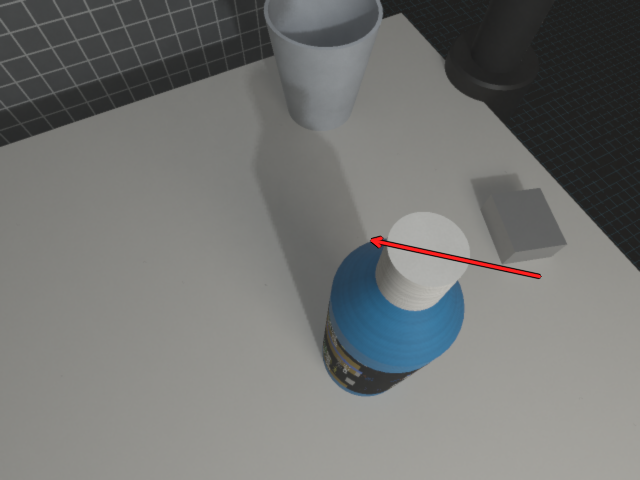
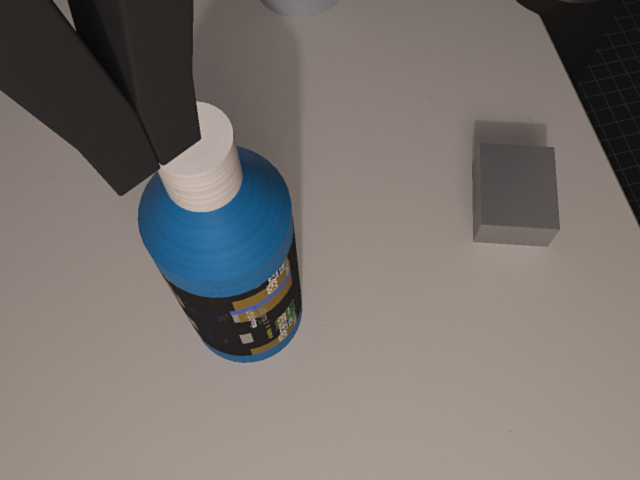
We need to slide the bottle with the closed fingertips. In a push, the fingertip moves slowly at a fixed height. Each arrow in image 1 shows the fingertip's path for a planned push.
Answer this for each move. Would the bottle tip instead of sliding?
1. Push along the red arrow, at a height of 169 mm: Yes
